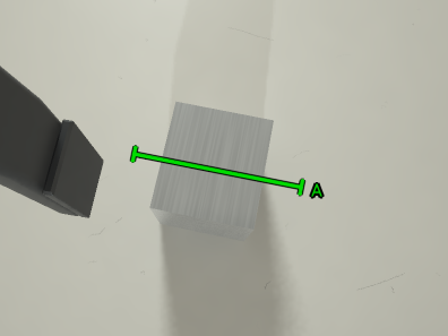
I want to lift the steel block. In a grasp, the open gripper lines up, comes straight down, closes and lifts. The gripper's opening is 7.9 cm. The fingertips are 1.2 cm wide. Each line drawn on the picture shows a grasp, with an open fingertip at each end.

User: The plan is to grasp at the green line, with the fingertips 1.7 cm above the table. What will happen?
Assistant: It's held firmly, and lifts cleanly.
